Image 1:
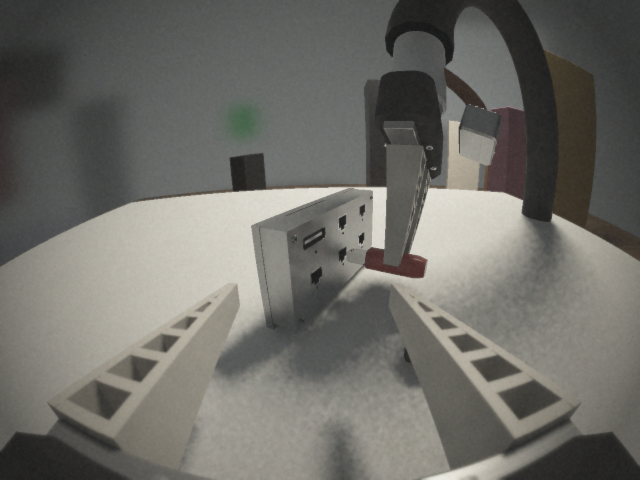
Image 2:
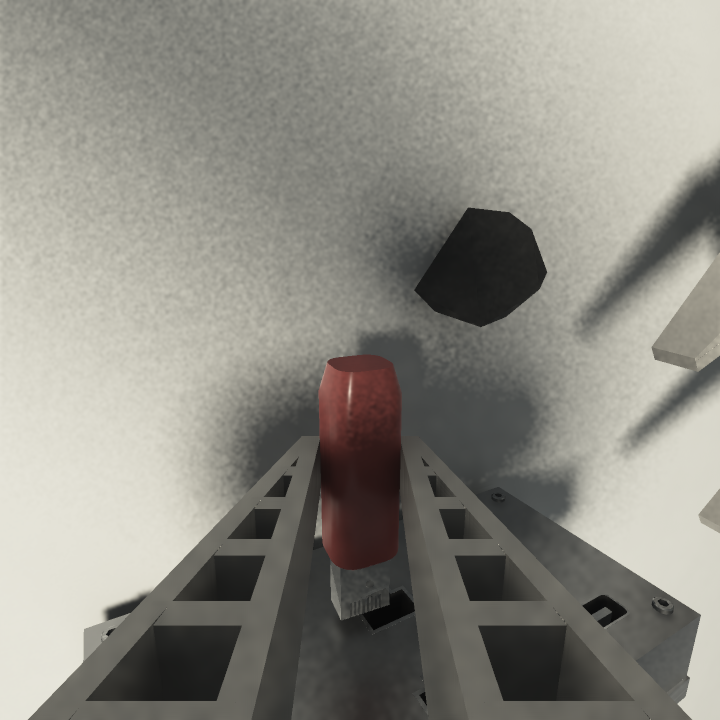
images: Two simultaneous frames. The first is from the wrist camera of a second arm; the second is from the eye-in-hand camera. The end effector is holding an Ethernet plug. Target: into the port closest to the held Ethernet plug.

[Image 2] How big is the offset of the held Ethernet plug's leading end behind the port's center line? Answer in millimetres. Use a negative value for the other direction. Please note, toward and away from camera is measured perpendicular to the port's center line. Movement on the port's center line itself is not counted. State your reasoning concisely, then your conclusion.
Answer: Image 2: tip at (359, 603), port at (388, 608)
Image 1: tip at (349, 253), port at (342, 253)
Let g be the gap along the axis, d the offset away from image 2's camera, and s the offset to the right in image 2
s ≈ -6.5 mm
In image 2 it looks 0.8 mm out along the axis: 0.73 g + 0.69 d + 0.03 s = 0.8
In image 1 it looks -0.7 mm across the axis (down is positive): 1.0 d - 0.08 s = -0.7
Solving: g = 2.5 mm, d = -1.2 mm
So: -1.2

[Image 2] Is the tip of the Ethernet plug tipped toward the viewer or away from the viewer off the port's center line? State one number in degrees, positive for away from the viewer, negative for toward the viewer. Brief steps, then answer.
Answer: If it were straight, the Ethernet plug would be seen about 47° from end-on
It's seen about 47° from end-on
Its rear end leans 47 - 47 = 0°
So: 0

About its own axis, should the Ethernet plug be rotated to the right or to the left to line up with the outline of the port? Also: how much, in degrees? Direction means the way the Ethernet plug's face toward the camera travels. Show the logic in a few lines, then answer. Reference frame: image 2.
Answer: Across its tip, its midline runs from (335, 610) to (383, 595)
Matched to the port, that would run from (337, 612) to (381, 593)
So it's rolled about 6° to the left
So: Right, 6°

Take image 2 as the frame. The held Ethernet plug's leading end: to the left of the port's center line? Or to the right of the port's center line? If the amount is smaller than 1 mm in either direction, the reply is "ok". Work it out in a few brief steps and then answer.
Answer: Tip at (359, 603), port at (388, 608)
Gap along the axis ≈ 2.5 mm
Pushed straight in, it lands at (359, 612)
Its miss has a component of 28.5 px to the left
Scale that way ≈ 4.36 px/mm
Offset = 28.5 / 4.36 = 6.5 mm
So: Left
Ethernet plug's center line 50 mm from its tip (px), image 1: (416, 266)
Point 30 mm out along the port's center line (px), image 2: (390, 493)
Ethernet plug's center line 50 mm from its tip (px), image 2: (359, 395)
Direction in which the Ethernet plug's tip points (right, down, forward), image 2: [0.00, 0.96, 0.27]
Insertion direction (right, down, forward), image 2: [0.00, 0.96, 0.27]
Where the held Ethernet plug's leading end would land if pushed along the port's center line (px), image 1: (346, 253)

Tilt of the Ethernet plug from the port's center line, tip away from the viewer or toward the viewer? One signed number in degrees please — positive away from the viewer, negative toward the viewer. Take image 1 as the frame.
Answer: 0

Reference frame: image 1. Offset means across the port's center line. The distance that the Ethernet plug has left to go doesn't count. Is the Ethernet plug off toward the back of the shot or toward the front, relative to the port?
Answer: Toward the back

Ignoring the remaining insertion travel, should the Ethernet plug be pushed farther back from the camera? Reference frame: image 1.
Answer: No.
